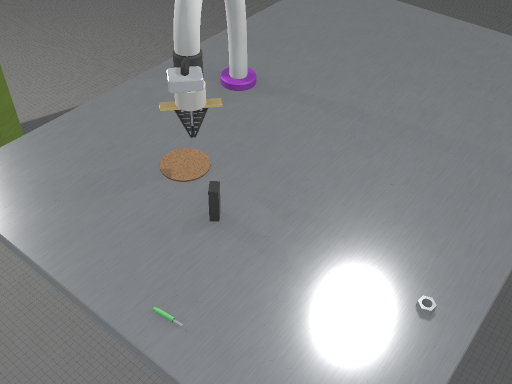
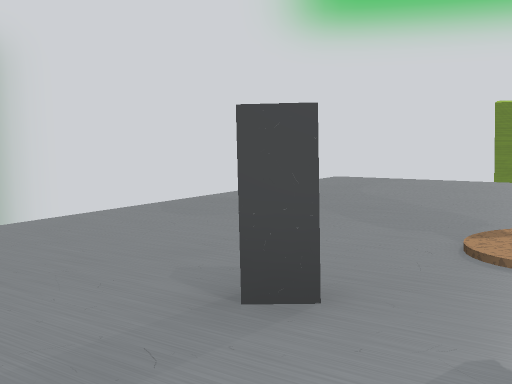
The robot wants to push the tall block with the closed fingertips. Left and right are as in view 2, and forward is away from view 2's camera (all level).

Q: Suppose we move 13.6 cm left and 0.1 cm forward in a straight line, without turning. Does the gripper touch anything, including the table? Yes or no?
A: No
